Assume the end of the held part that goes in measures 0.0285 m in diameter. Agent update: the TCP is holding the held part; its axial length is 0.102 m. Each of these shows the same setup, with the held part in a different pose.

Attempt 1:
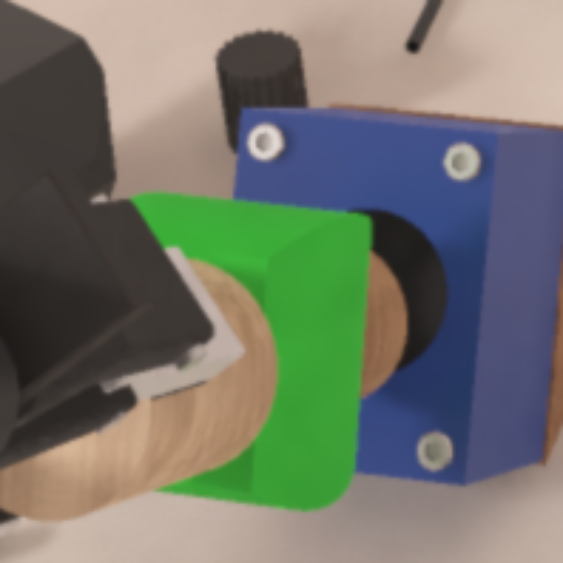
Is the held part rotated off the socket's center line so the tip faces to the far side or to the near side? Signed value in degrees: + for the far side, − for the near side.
-5
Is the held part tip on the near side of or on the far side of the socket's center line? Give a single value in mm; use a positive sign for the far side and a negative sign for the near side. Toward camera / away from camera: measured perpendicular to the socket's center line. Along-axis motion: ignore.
3
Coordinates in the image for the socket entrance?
(367, 292)

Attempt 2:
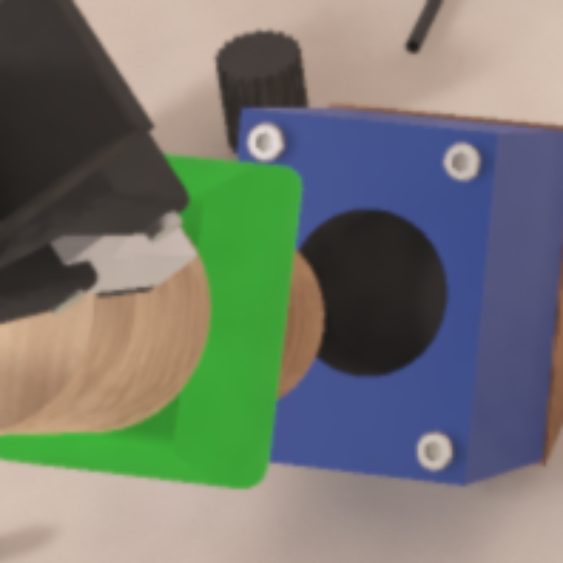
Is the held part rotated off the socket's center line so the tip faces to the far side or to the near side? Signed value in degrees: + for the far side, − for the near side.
1
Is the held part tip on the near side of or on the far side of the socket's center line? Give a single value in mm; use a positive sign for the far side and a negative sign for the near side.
-2
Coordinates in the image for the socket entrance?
(367, 292)

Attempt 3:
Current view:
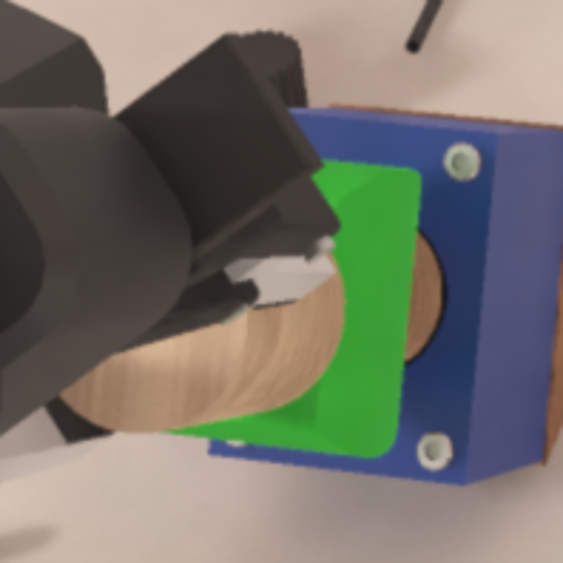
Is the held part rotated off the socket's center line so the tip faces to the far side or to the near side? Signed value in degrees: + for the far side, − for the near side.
0
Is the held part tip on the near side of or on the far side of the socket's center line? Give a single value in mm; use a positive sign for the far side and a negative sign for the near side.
0
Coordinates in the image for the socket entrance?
(367, 292)
